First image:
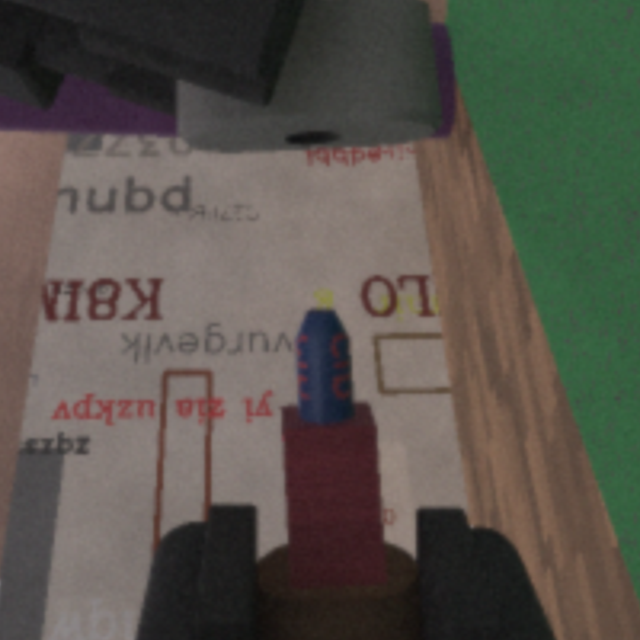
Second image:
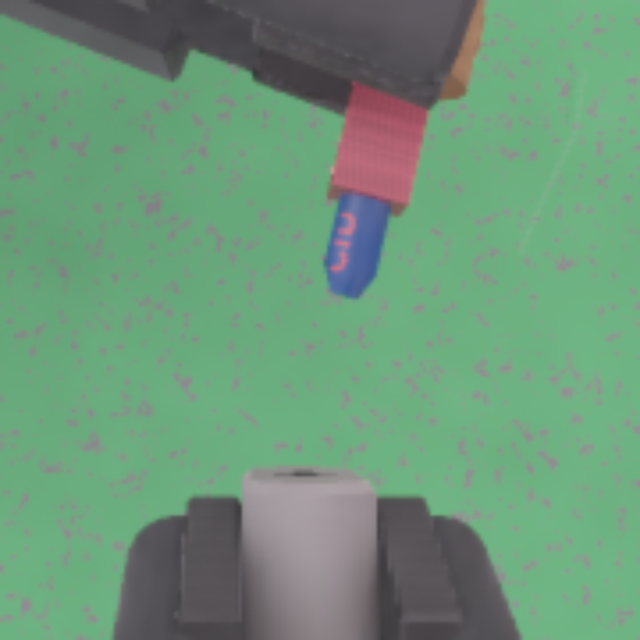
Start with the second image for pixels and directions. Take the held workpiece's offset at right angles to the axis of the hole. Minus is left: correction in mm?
-5 mm

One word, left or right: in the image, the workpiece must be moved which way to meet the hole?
left

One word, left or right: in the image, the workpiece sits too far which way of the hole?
right

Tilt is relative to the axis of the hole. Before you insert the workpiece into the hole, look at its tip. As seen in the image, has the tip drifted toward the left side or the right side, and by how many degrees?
The left side, 15 degrees

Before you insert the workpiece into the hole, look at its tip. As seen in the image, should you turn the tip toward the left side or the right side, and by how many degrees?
The right side, 15 degrees
